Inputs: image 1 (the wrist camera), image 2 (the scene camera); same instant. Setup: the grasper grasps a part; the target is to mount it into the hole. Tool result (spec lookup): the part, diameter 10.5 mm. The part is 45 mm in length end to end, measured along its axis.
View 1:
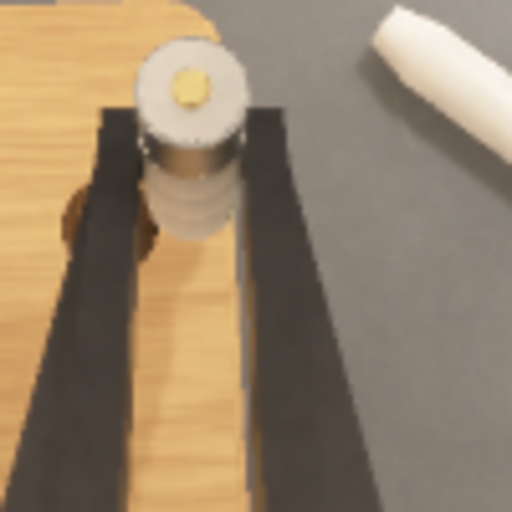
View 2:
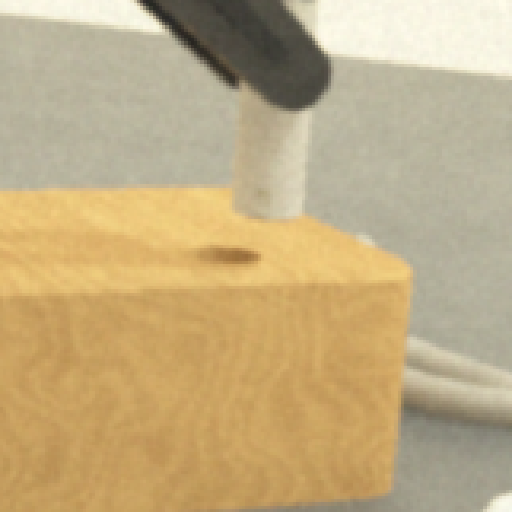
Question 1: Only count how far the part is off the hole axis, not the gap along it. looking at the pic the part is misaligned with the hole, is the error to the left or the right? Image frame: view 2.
to the right
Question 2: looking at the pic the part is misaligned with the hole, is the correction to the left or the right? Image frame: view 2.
to the left
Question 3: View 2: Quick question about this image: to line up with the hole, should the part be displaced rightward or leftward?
It should be displaced leftward.
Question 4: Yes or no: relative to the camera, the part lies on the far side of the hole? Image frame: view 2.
No
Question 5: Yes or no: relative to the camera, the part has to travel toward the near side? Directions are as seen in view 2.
No
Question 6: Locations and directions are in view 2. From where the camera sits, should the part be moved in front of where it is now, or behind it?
behind
